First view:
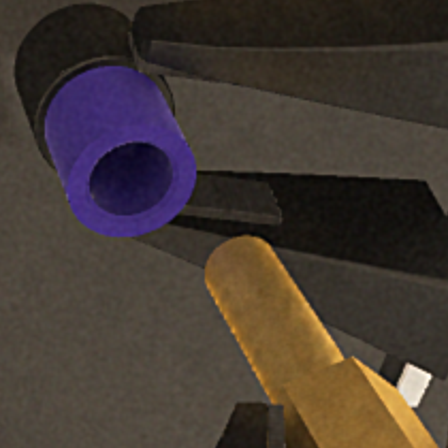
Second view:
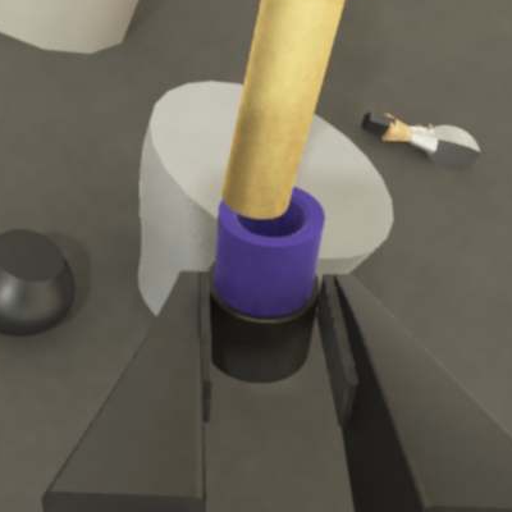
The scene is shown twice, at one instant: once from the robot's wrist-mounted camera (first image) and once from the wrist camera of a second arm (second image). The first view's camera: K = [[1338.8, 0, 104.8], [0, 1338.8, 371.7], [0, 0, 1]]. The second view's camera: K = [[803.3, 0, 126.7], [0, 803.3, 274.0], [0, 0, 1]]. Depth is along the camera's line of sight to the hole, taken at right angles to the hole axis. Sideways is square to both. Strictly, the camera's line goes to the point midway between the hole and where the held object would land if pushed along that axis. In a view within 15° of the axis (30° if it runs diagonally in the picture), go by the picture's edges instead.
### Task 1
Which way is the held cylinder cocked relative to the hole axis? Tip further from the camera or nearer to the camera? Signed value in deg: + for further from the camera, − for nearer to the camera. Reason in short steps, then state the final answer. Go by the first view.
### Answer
If it were straight, the held cylinder would be seen about 42° from end-on
It's seen about 35° from end-on
Its rear end leans 42 - 35 = 7° nearer to the camera, so its tip points further from the camera
So: +7

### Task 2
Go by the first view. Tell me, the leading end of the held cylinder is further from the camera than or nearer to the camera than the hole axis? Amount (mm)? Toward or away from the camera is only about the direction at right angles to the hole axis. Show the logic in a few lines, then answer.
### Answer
The first view: tip at (239, 268), hole at (132, 182)
The second view: tip at (254, 198), hole at (271, 212)
Let g be the gap along the axis, d the offset away from the first view's camera, and s the offset to the right in the first view
s ≈ 8.6 mm
In the first view it looks 17.7 mm out along the axis: 0.59 g + 0.81 d - 0.03 s = 17.7
In the second view it looks 2.0 mm out along the axis: 0.79 g - 0.42 d - 0.44 s = 2.0
Solving: g = 13.8 mm, d = 12.1 mm
So: Further, 12.1 mm
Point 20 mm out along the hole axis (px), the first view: (168, 263)
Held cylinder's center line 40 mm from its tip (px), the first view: (339, 432)
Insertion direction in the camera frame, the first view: [-0.23, -0.65, 0.73]
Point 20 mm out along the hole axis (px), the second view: (282, 118)
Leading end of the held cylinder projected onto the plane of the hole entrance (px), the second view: (248, 262)
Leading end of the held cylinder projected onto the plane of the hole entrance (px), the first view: (212, 215)

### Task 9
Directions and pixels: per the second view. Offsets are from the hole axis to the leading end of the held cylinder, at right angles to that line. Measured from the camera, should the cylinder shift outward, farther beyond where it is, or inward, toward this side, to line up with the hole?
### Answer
Outward

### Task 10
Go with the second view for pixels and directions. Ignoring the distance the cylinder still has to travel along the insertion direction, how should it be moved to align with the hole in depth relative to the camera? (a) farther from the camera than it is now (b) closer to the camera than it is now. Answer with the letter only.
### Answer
a
